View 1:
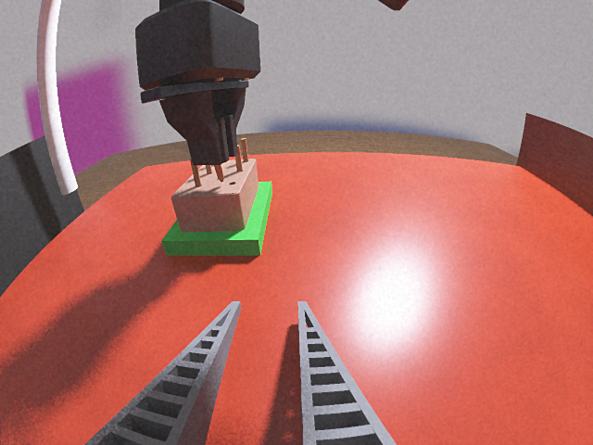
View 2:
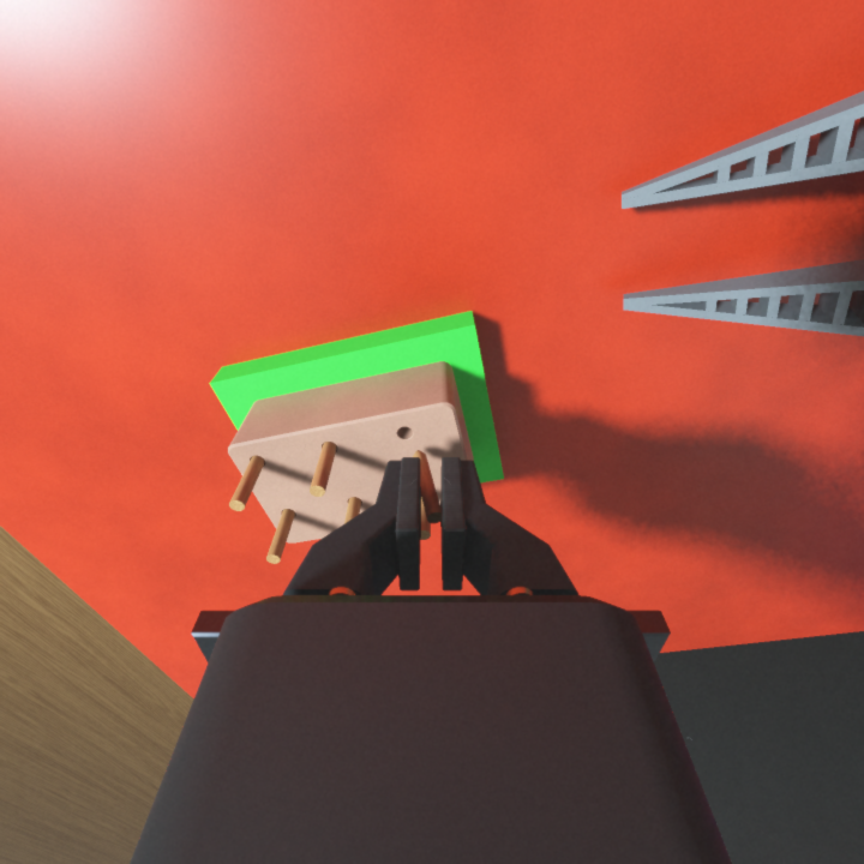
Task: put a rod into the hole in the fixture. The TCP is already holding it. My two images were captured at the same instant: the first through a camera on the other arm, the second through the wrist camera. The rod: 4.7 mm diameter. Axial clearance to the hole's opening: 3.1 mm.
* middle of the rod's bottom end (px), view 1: [222, 181]
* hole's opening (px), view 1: [232, 183]
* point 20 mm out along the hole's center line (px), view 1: [228, 156]
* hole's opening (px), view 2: [405, 433]
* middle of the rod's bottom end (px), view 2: [418, 452]
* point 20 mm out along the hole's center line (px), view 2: [402, 473]
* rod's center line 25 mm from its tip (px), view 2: [431, 505]
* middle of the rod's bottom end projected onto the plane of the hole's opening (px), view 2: [418, 446]
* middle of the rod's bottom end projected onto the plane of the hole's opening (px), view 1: [222, 185]

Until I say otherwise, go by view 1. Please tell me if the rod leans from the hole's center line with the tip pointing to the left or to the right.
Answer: right

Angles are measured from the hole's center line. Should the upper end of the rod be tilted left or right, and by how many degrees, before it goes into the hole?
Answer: Right, 6 degrees

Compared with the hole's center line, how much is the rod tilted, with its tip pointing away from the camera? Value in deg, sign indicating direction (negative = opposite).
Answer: 9

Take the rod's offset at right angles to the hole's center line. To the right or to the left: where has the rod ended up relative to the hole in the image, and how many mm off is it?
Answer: To the left, 6.9 mm

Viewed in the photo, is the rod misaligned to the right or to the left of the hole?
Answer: Left

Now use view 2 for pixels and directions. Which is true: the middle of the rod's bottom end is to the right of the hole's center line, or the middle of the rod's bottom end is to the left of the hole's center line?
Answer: right

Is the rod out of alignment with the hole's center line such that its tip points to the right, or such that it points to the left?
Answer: left

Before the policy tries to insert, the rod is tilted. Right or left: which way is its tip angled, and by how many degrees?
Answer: Left, 11 degrees
